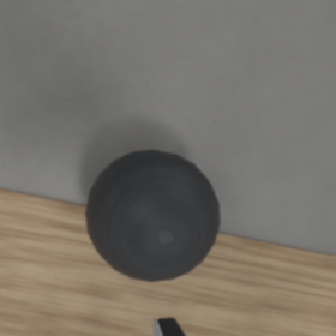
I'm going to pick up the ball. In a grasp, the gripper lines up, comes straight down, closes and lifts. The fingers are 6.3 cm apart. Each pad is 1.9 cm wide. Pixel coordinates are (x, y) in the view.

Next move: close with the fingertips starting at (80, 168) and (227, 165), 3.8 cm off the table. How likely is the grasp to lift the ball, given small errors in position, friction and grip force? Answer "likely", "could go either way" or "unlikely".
could go either way
